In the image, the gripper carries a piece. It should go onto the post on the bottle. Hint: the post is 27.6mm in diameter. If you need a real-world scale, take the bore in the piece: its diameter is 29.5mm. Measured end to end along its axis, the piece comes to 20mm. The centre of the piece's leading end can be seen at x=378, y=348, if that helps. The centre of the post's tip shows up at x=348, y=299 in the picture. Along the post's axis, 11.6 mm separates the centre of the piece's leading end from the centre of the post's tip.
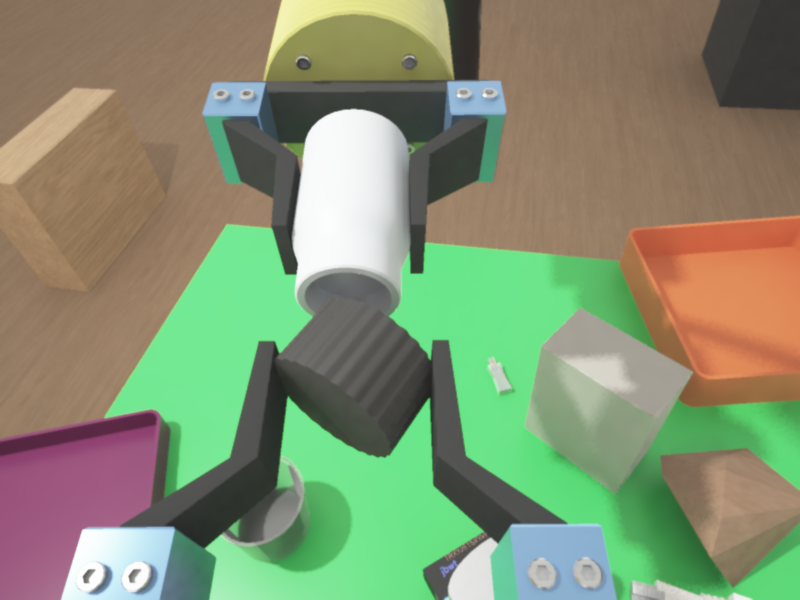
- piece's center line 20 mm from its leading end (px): x=330, y=408
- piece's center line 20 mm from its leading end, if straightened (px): x=376, y=422
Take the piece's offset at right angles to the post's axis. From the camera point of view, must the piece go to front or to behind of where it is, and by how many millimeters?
To front, 4.7 mm
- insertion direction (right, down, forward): [-0.01, -0.82, 0.58]
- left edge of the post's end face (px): x=297, y=297
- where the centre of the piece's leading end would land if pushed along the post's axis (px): x=379, y=310
